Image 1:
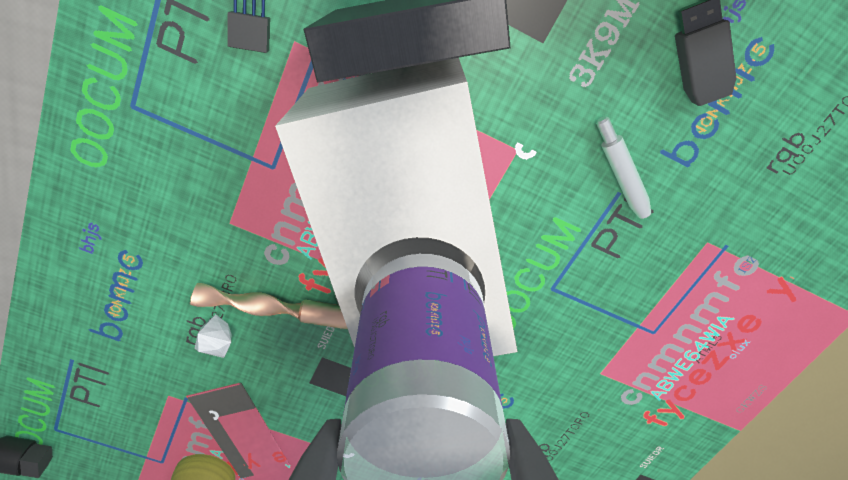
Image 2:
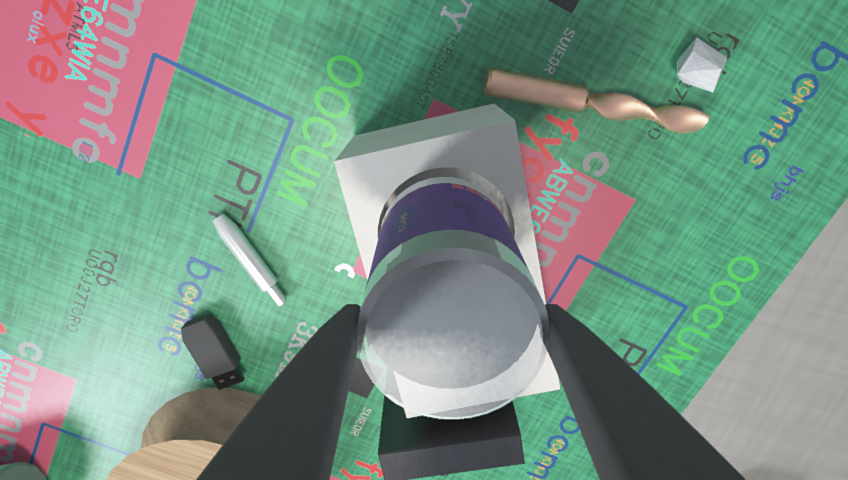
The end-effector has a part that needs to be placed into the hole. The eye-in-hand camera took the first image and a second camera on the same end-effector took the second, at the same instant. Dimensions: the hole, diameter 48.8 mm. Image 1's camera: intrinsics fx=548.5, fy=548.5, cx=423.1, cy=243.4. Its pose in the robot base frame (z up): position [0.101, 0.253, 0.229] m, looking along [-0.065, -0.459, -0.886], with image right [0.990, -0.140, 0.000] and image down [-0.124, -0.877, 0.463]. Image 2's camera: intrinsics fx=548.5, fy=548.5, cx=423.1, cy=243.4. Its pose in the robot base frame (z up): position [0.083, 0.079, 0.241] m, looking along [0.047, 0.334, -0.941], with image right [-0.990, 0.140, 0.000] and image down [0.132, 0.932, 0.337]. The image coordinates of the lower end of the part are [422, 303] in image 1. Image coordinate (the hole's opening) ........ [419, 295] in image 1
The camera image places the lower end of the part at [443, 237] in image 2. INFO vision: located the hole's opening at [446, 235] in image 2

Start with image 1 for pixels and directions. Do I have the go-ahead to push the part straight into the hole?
Yes. It's lined up and straight, so slide it straight in.
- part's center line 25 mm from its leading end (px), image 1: [423, 346]
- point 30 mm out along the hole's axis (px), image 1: [419, 346]
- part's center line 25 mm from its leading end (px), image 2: [446, 263]
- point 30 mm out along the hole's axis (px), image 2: [449, 267]
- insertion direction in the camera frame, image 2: [0.00, -0.34, 0.94]
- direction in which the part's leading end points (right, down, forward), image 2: [0.00, -0.34, 0.94]
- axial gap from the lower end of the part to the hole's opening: 4.2 mm
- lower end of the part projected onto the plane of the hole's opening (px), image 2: [443, 233]
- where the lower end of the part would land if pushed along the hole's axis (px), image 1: [422, 297]
